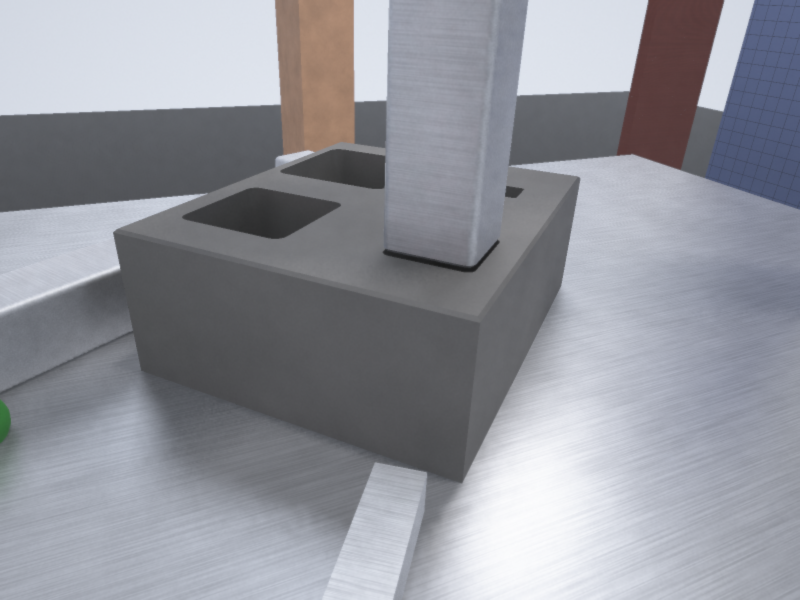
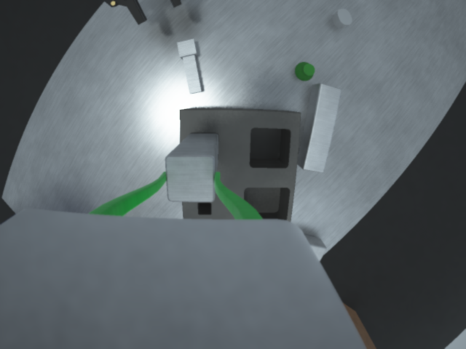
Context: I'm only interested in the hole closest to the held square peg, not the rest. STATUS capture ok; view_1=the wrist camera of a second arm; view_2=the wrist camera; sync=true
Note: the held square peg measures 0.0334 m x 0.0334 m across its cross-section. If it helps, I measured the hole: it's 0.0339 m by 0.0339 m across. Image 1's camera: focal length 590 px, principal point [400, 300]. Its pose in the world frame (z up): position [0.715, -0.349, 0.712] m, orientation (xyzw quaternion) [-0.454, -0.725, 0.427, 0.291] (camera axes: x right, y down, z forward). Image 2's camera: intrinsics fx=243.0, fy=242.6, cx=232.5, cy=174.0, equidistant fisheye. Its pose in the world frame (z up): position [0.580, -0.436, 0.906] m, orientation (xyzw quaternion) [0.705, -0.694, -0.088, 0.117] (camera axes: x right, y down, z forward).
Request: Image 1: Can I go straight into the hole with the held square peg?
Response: Yes. It's lined up and straight, so guide it straight in.
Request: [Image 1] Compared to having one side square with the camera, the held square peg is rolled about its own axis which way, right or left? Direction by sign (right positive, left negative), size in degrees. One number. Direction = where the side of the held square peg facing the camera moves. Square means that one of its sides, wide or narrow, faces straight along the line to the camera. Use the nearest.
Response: -19.4
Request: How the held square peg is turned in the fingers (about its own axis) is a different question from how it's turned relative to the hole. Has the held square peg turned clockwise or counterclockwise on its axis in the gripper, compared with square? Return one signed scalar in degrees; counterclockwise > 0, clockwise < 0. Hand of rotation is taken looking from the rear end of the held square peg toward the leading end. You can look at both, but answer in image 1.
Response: 0.0
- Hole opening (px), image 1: [442, 246]
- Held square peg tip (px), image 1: [443, 243]
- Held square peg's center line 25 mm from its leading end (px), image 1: [448, 174]
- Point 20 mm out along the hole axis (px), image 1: [446, 192]
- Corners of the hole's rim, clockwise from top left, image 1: [379, 253], [417, 223], [502, 239], [473, 274]
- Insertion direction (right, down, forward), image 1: [-0.03, 0.88, 0.47]
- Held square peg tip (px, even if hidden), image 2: [203, 147]
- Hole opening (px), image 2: [203, 147]
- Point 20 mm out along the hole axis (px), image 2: [202, 150]
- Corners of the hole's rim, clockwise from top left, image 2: [188, 132], [218, 132], [218, 161], [189, 161]
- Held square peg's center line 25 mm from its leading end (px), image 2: [201, 151]
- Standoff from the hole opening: 1.1 mm
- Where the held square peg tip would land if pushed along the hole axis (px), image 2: [203, 147]
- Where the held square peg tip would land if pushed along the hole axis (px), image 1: [442, 246]
